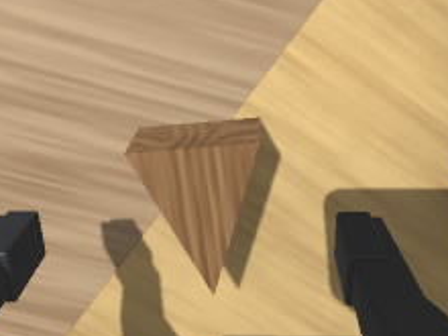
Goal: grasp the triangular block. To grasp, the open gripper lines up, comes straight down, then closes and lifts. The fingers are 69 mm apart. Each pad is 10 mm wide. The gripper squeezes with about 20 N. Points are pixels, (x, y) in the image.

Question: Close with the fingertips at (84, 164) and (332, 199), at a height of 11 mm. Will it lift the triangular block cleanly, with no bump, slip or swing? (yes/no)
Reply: yes
